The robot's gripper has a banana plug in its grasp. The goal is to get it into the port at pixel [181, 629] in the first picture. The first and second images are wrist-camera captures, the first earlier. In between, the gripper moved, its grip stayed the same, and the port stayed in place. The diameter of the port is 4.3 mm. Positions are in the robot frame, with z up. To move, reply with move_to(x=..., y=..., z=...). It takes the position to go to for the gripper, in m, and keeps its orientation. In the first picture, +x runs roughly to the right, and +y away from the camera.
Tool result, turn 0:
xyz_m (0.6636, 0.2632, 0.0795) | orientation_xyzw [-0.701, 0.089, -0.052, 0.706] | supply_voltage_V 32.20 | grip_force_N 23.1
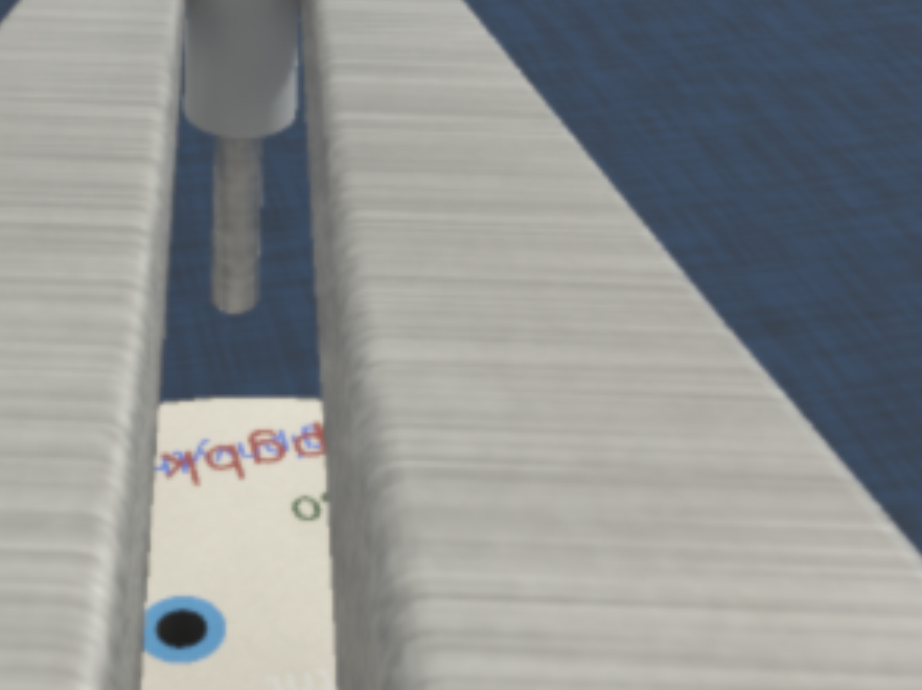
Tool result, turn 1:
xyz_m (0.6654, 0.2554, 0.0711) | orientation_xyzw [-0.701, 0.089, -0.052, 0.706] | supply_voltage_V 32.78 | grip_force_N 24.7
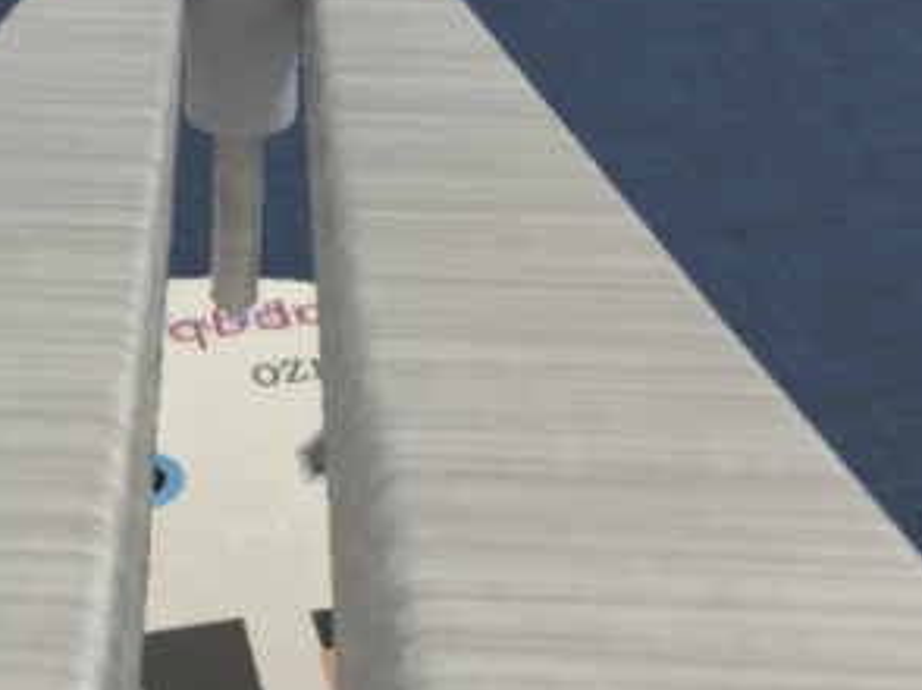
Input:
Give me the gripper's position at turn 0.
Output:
(0.6636, 0.2632, 0.0795)
